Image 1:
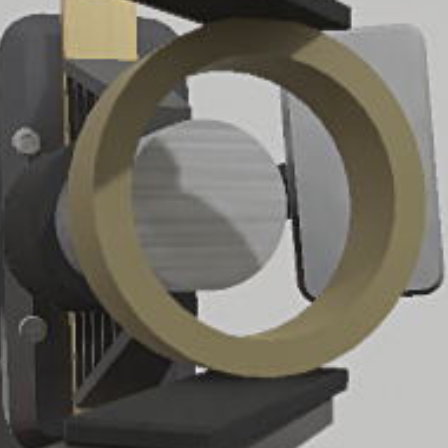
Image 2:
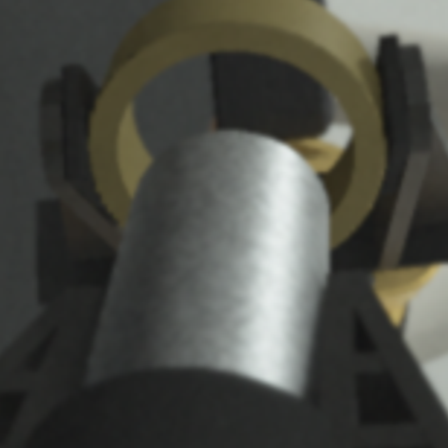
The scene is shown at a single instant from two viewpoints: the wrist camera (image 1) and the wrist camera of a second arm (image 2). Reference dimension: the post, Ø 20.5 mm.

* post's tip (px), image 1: (207, 205)
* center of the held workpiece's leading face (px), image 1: (231, 204)
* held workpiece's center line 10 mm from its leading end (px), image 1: (267, 197)
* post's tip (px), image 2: (230, 215)
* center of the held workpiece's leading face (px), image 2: (236, 155)
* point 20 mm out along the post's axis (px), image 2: (244, 114)
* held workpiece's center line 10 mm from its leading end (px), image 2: (242, 111)
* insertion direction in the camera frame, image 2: [0.00, 0.39, -0.92]
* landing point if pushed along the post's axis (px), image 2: (224, 240)
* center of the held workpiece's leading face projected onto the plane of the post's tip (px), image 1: (183, 213)
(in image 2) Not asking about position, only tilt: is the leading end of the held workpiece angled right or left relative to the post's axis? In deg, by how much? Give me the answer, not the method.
0 deg
